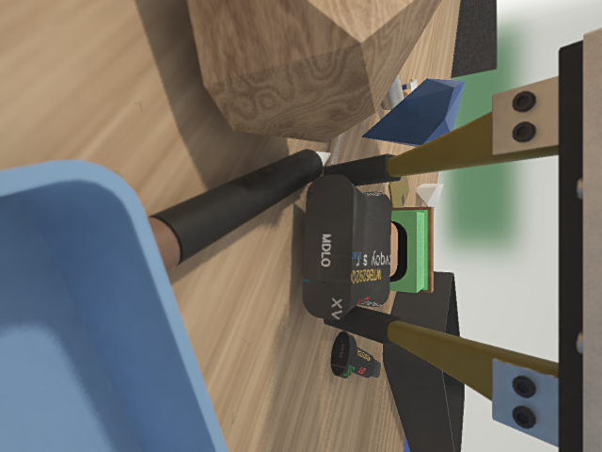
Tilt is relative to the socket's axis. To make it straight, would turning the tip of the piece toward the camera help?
No

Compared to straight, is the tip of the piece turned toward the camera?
Yes

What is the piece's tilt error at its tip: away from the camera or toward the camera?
The tip is off by 3° toward the camera.

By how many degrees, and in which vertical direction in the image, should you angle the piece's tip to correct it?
5° up

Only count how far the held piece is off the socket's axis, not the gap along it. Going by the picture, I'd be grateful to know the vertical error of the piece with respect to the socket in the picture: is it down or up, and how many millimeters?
Up, 2 mm

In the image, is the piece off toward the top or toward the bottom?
Top

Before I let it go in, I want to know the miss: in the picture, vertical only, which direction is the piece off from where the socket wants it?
Up

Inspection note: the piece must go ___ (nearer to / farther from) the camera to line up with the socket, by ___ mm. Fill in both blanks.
Farther from, 4 mm

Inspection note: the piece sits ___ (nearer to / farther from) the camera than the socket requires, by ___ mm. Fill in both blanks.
Nearer to, 4 mm

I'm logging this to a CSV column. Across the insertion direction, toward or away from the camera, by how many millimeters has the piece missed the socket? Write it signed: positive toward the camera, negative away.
4
